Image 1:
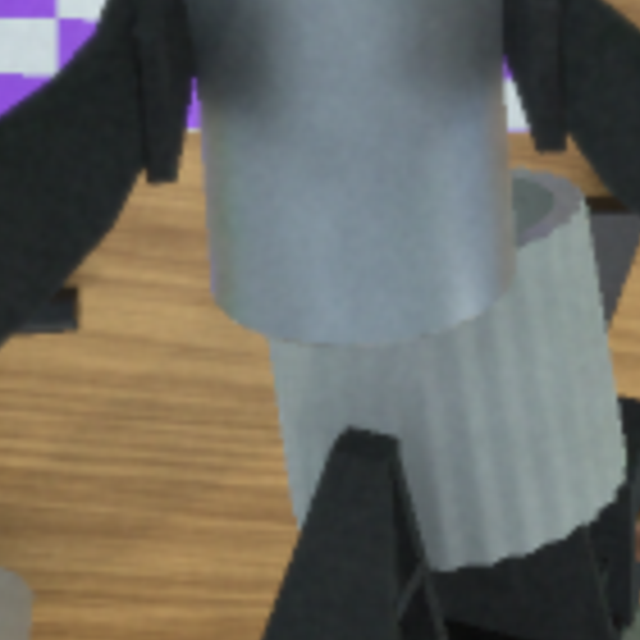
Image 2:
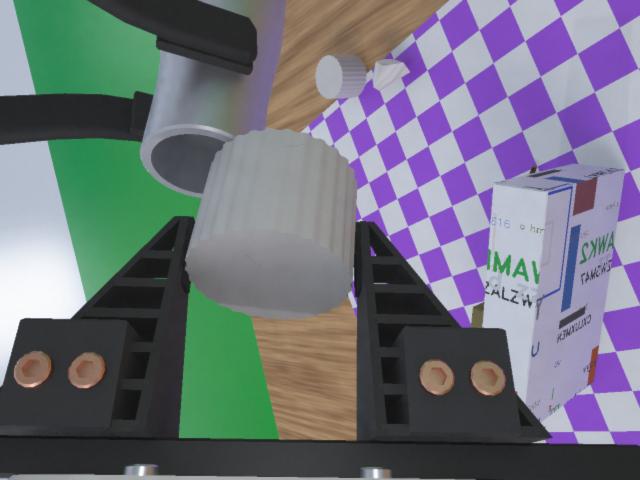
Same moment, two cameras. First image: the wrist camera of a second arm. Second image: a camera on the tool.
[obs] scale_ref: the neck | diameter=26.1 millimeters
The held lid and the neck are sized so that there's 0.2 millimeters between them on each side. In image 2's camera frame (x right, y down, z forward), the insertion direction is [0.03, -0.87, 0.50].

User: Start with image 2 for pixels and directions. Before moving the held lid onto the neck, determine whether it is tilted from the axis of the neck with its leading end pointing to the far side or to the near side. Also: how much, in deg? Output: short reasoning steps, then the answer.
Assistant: If it were straight, the held lid would be seen about 55° from end-on
It's seen about 48° from end-on
Its tail end leans 55 - 48 = 7° to the near side, so its leading end points to the far side
So: Far side, 7°
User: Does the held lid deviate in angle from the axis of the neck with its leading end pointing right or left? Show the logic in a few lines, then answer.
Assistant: Leading end at (283, 184)
20 mm back along its center line: (272, 259)
If it were straight, that would be at (277, 265)
The difference has a component of 6.8 px left
At about 5.01 px/mm, that's 6.8 / 5.01 = 1.4 mm
Its tail end leans asin(1.4 / 20) = 4° that way, so its leading end points right
So: Right
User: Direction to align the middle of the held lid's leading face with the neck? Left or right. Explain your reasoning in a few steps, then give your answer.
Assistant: Leading end at (283, 184), neck at (201, 166)
Gap along the axis ≈ 2.2 mm
Pushed straight on, it lands at (284, 176)
Its miss has a component of 83.9 px right
Scale that way ≈ 4.59 px/mm
Offset = 83.9 / 4.59 = 18.3 mm
So: Left
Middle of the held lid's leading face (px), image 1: (419, 217)
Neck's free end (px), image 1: (364, 276)
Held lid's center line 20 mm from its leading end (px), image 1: (451, 426)
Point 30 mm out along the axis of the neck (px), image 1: (387, 620)
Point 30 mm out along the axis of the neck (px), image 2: (178, 292)
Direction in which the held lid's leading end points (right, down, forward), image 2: [0.08, -0.80, 0.60]
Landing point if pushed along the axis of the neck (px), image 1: (417, 194)
